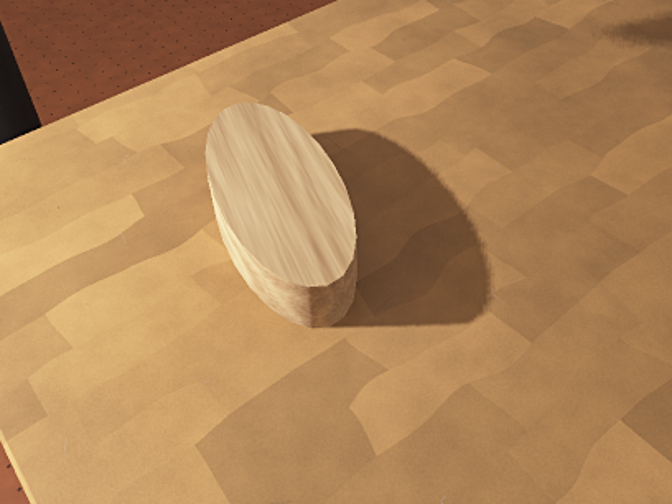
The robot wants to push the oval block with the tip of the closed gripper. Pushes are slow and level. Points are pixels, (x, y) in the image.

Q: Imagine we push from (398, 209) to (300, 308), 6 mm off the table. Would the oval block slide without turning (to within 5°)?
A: No.
